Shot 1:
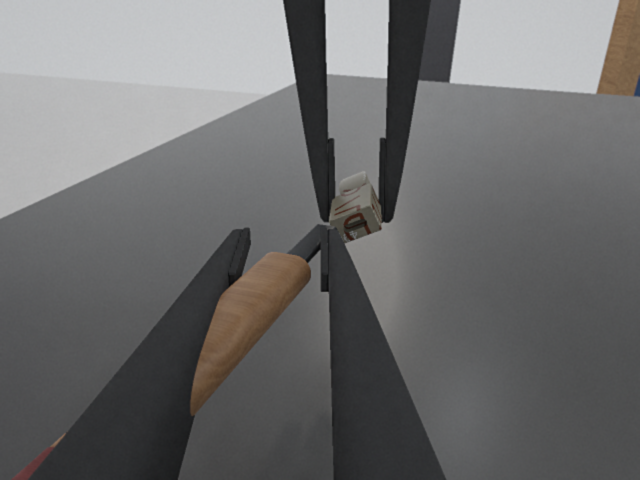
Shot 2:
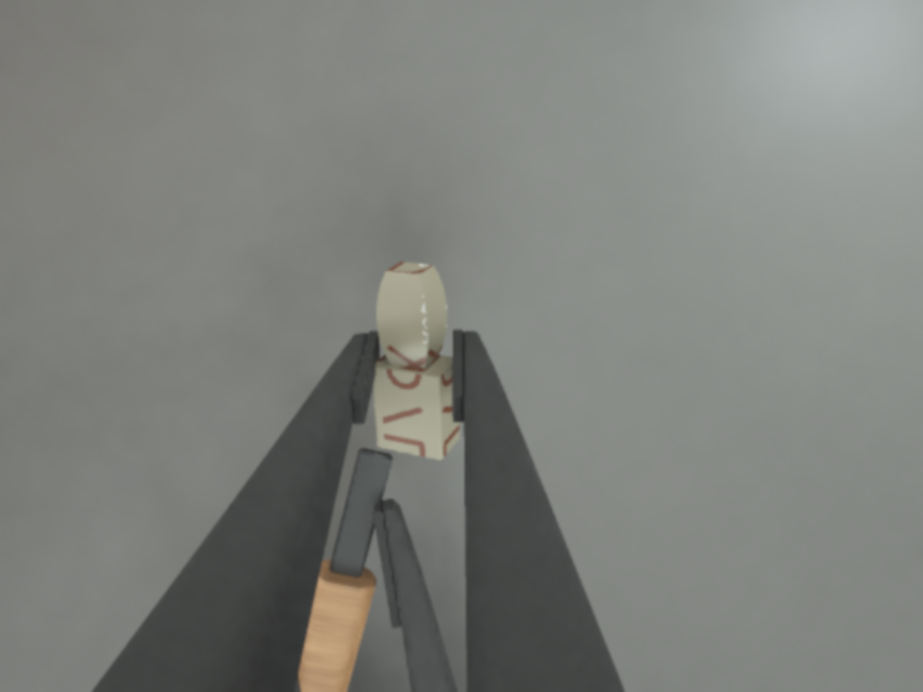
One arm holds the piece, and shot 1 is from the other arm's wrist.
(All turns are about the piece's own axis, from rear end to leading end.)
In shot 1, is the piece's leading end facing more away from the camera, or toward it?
toward
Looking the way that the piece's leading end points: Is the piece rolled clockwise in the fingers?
yes
